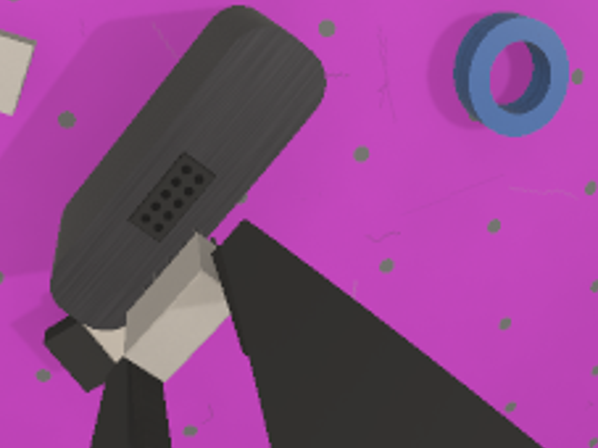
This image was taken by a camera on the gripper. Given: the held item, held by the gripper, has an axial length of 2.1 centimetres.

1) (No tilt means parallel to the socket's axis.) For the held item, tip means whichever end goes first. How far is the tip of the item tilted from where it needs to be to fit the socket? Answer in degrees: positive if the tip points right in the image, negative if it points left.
+3°
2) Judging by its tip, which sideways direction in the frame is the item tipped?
Right
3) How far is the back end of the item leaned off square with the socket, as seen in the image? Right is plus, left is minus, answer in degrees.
-3°
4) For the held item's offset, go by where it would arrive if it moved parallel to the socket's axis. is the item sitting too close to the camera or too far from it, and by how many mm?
too close to the camera, 1 mm
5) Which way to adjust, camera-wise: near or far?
Far.
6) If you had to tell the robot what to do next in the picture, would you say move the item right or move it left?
I'd say move it right.
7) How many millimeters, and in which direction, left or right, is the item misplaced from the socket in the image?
1 mm, left
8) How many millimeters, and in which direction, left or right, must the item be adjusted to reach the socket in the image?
1 mm, right
